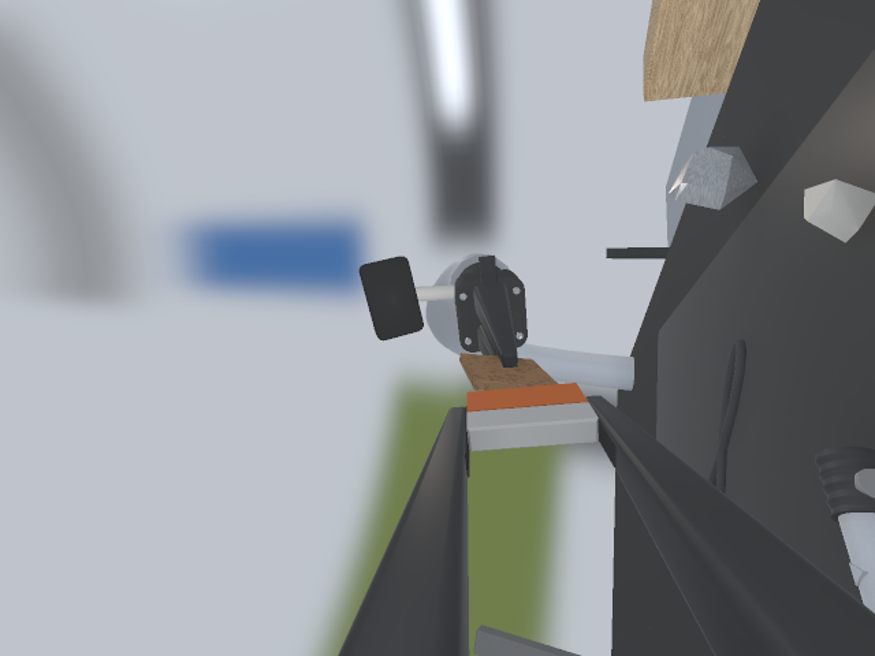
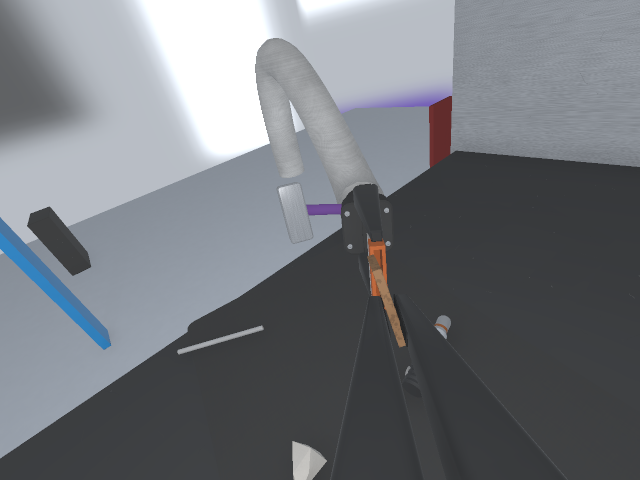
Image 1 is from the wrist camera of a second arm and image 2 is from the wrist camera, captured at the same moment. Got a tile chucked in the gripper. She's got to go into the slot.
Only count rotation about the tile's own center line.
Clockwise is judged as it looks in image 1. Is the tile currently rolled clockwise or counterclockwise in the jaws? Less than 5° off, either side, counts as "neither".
Clockwise
